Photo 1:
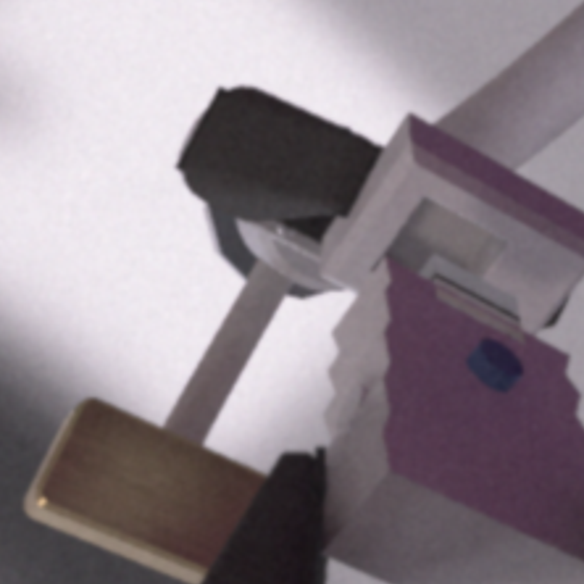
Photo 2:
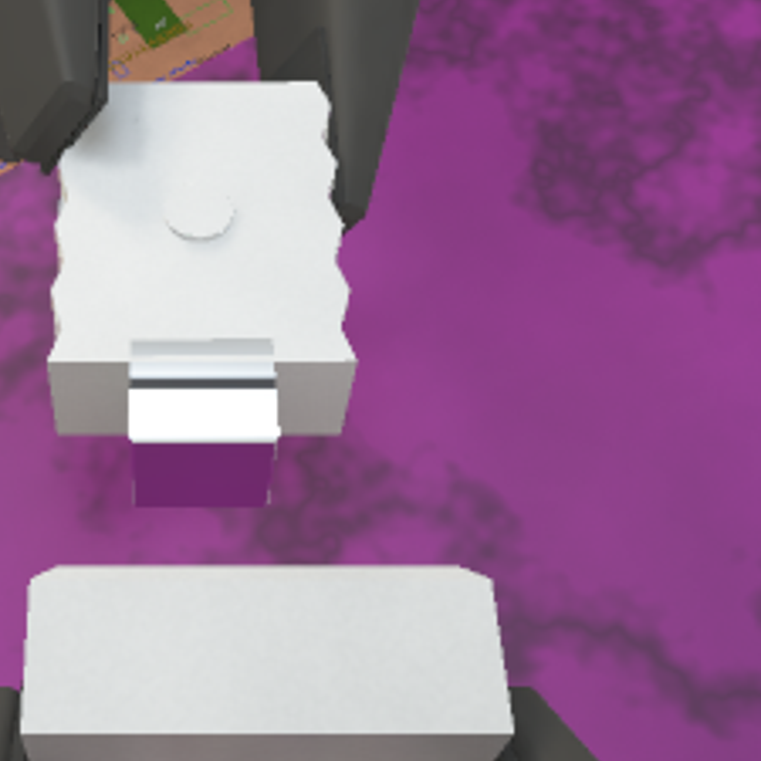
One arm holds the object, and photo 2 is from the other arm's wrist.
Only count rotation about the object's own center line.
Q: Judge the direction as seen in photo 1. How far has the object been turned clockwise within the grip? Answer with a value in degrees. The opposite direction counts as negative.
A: 32

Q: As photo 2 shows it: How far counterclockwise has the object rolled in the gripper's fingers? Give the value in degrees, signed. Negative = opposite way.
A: 32
